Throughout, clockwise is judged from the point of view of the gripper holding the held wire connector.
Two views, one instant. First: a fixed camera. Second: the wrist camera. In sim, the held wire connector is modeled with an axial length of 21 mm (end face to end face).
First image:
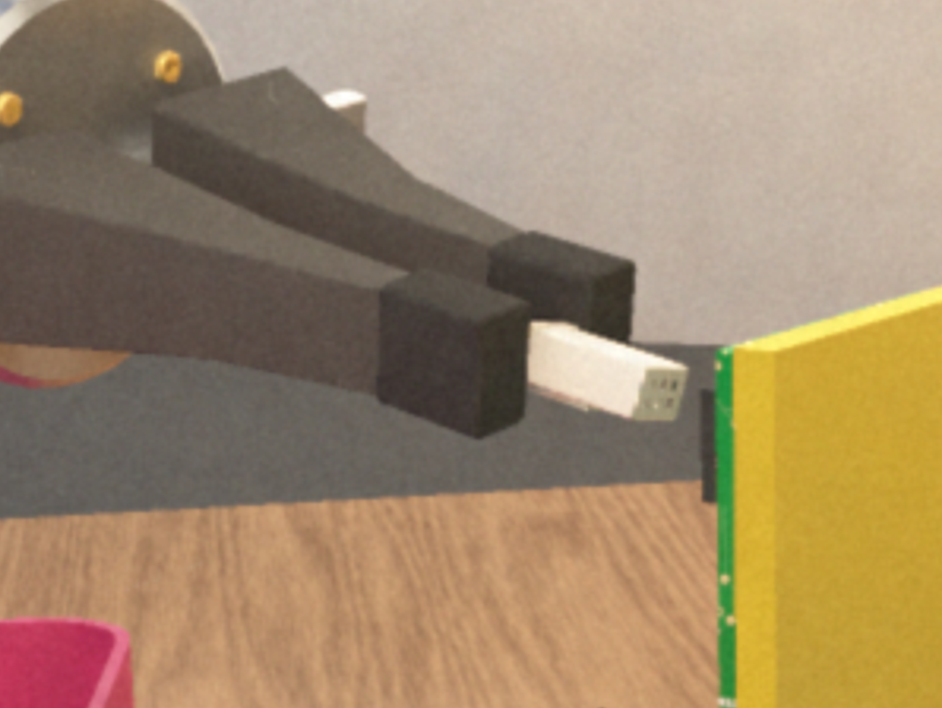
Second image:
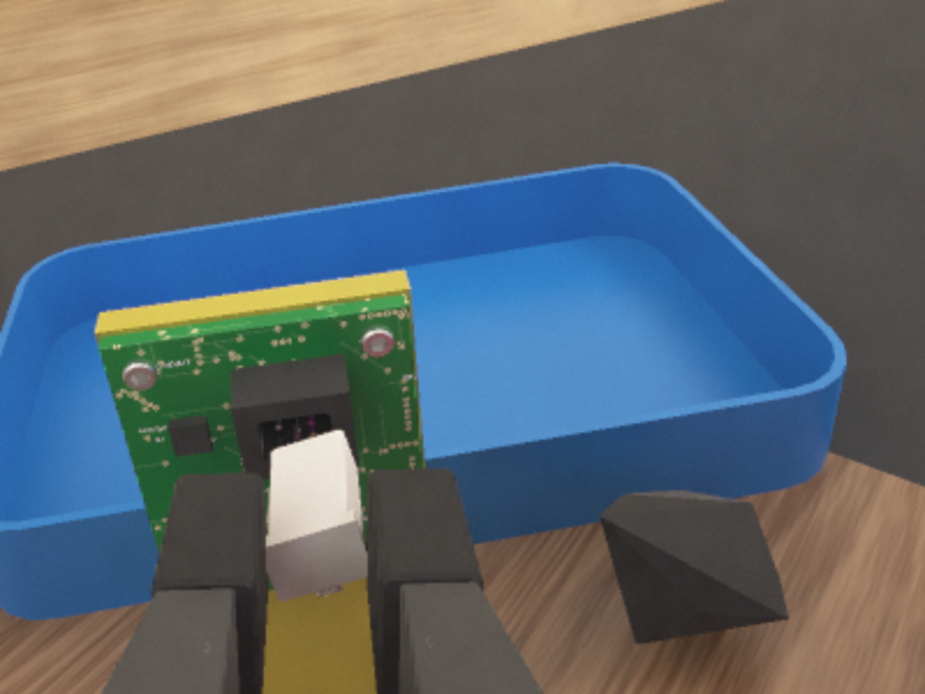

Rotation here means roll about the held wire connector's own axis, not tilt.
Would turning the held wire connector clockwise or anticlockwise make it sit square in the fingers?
Clockwise
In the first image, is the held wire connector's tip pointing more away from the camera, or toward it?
Toward
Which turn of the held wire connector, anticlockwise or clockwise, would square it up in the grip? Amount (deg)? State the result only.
Clockwise, 18°
